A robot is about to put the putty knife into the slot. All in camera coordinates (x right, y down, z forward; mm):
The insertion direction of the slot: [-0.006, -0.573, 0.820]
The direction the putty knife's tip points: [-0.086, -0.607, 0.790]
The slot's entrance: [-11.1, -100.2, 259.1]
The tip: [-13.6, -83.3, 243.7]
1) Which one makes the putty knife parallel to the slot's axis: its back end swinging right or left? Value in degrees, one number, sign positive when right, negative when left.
-4.6

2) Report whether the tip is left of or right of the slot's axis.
left

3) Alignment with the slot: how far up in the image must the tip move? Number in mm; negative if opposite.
+5.0

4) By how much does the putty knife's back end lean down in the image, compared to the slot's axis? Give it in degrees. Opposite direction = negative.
+2.6
